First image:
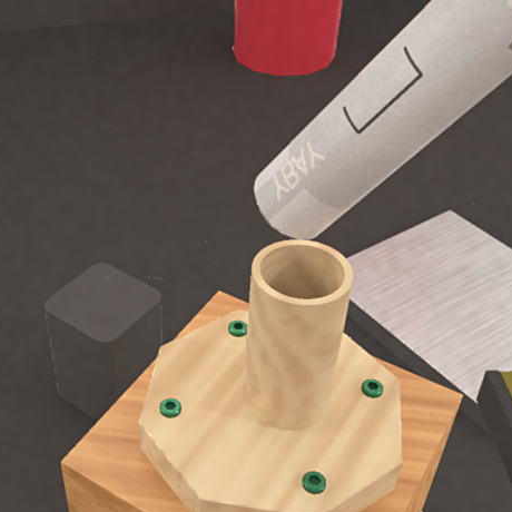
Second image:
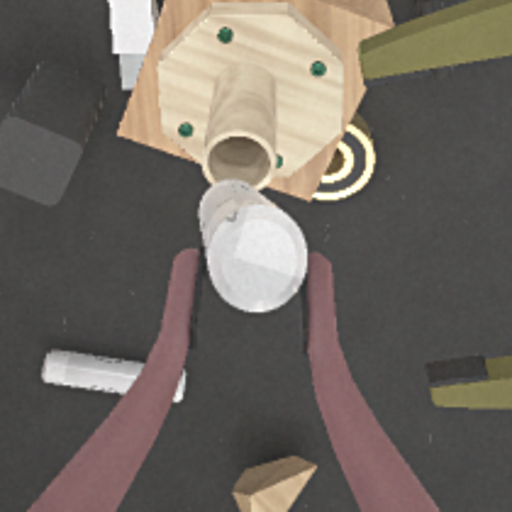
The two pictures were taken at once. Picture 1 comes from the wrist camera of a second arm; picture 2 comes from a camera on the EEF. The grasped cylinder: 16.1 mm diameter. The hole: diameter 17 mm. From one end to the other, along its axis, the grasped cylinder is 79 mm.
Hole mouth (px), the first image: (302, 270)
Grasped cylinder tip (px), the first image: (282, 209)
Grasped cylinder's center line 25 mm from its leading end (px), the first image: (370, 129)
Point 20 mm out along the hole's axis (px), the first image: (313, 188)
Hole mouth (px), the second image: (238, 163)
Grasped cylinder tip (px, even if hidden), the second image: (230, 211)
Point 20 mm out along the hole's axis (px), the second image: (234, 211)
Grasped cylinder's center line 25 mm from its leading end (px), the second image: (236, 222)
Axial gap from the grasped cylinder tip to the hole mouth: 13 mm
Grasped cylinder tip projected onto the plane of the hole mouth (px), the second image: (233, 179)
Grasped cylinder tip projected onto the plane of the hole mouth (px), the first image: (277, 262)

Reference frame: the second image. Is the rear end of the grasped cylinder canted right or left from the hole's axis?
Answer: Right

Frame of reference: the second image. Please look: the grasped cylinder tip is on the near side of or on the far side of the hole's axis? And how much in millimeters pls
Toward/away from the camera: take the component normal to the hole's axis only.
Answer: 5 mm to the far side

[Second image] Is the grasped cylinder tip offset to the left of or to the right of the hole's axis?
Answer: Left

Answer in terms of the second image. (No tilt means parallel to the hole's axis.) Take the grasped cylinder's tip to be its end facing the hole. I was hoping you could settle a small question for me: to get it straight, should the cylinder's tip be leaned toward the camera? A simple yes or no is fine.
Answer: Yes
